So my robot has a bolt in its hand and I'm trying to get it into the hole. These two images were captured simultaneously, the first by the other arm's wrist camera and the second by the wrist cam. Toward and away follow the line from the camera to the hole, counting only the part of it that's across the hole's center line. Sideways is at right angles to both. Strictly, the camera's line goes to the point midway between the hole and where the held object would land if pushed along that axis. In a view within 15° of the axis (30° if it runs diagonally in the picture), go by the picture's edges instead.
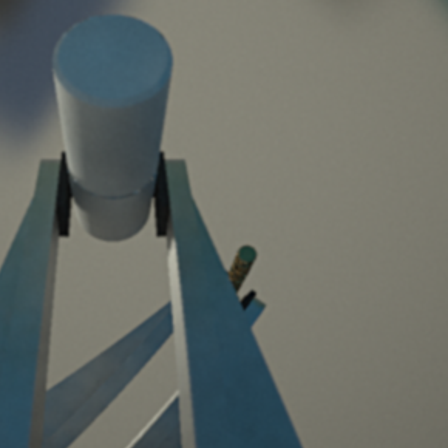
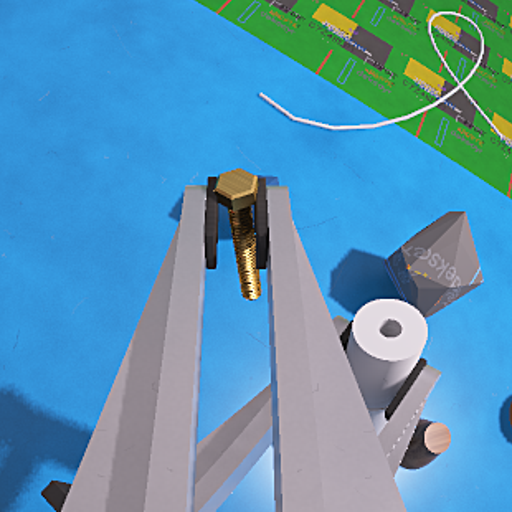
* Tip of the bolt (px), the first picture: (247, 253)
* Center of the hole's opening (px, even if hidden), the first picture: (112, 206)
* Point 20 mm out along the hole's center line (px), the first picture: (112, 235)
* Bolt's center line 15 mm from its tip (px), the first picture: (236, 276)
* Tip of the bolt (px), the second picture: (251, 292)
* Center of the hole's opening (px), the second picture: (390, 328)
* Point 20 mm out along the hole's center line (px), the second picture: (406, 274)
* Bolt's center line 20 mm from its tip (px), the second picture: (244, 240)
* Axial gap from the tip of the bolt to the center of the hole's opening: 1.5 mm
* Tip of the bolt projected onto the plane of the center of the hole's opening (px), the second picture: (251, 296)
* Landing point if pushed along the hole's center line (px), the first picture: (249, 251)

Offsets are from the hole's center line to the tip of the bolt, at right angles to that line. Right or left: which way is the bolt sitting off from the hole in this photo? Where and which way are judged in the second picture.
left

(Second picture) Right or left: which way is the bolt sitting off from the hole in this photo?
left

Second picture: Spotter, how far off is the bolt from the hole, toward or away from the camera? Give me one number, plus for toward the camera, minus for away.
-4.3 mm

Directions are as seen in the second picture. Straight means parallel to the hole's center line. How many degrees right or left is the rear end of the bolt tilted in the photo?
4° left.

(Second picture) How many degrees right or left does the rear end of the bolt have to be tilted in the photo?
4° right.

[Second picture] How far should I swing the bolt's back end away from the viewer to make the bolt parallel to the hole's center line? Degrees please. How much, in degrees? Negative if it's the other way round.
4
